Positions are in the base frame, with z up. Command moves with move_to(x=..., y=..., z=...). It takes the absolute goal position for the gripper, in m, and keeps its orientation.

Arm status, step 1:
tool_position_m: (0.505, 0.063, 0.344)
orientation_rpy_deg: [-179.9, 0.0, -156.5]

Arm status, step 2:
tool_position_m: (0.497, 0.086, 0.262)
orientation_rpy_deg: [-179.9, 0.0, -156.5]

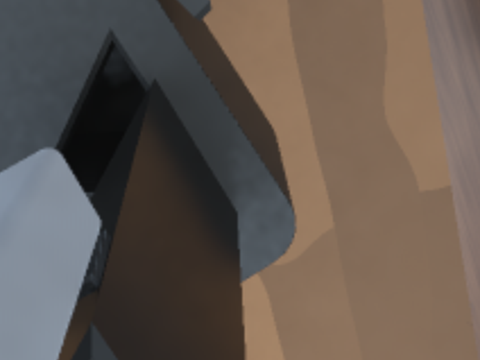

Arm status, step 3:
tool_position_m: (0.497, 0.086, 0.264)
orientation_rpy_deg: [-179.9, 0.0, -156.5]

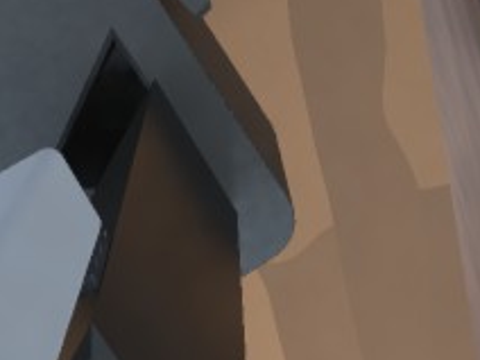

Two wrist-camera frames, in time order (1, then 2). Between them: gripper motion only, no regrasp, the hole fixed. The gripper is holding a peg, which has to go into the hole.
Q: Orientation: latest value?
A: [-179.9, 0.0, -156.5]
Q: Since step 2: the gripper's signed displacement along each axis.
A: (0.000, 0.000, 0.002)
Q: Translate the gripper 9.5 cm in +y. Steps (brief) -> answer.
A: Now at (0.497, 0.086, 0.264)
Move by (0.000, 0.095, 0.000)
x: 0.497 + 0.000 = 0.497
y: 0.086 + 0.095 = 0.181
z: 0.264 + 0.000 = 0.264
Answer: move_to(x=0.497, y=0.181, z=0.264)
